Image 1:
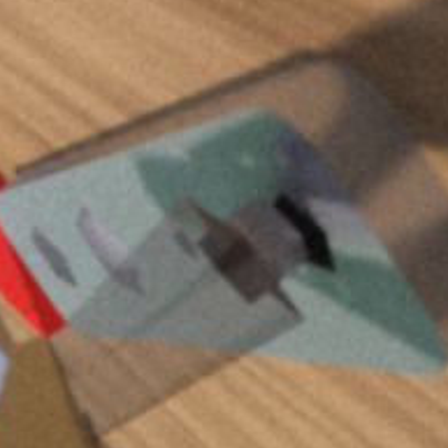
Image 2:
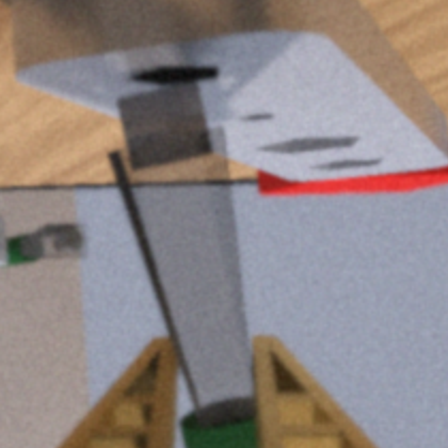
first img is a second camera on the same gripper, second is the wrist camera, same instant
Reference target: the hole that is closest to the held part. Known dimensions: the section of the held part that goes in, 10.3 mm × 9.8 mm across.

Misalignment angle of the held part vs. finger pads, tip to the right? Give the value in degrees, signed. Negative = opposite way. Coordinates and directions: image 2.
-12
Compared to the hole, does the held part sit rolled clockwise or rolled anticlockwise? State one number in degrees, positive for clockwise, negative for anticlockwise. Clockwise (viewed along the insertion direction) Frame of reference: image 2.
16
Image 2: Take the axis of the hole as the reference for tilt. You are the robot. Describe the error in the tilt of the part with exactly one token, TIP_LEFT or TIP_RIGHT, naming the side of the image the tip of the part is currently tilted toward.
TIP_LEFT
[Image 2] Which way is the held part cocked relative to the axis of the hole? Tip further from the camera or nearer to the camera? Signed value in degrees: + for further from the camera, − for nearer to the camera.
-9
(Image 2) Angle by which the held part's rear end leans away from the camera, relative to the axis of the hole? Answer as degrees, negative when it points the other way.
9
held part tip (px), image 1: (281, 224)
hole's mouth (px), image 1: (301, 234)
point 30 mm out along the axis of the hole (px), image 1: (108, 376)
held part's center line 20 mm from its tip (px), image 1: (152, 327)
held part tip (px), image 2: (157, 90)
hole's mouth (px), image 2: (176, 75)
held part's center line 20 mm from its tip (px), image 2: (191, 247)
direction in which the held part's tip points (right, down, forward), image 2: [-0.21, -0.97, -0.12]
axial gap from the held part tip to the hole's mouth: 1.6 mm
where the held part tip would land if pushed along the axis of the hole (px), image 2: (156, 77)
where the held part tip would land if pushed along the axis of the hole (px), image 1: (291, 217)
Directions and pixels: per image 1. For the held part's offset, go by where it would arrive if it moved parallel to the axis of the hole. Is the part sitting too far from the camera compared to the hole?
No
